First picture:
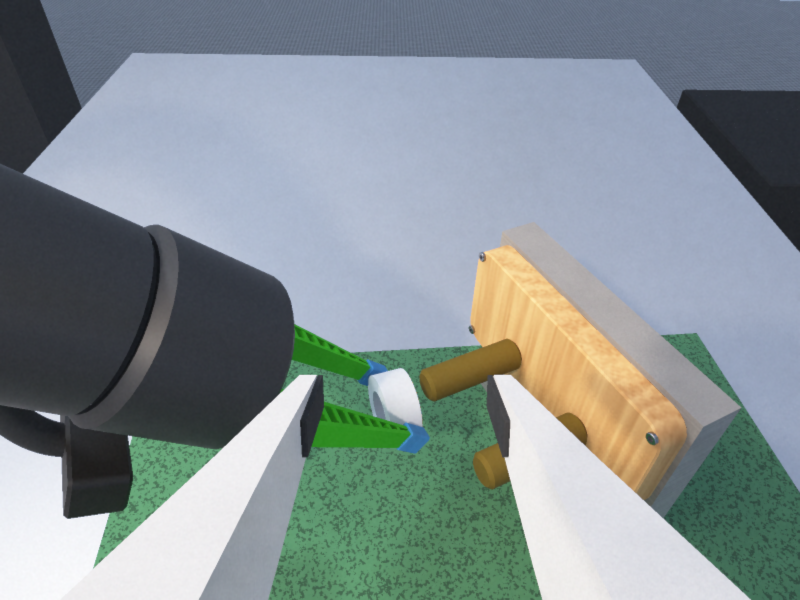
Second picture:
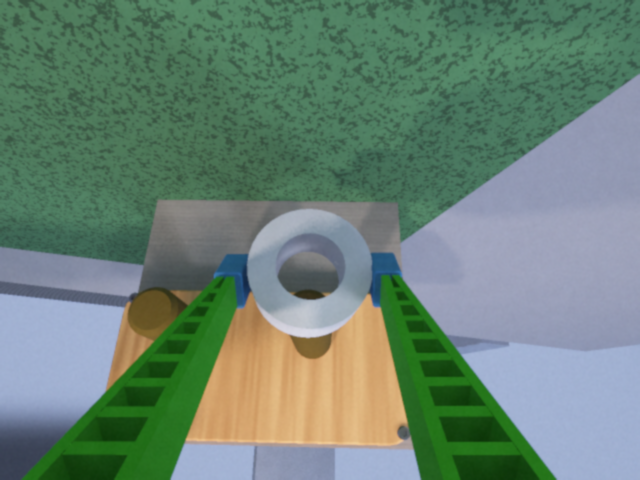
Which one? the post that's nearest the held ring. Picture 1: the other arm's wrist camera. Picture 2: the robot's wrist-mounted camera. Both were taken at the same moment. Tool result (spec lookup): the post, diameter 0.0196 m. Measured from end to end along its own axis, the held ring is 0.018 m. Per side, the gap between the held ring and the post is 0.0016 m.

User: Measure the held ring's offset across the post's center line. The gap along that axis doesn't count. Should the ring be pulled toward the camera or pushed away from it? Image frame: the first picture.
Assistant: pulled

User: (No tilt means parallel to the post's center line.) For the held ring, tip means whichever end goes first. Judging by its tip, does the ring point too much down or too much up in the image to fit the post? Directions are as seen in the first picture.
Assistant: down

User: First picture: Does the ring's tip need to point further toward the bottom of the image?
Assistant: No

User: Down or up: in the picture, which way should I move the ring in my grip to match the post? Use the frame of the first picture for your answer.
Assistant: up

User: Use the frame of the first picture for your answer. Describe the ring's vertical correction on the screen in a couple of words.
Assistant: Move it up
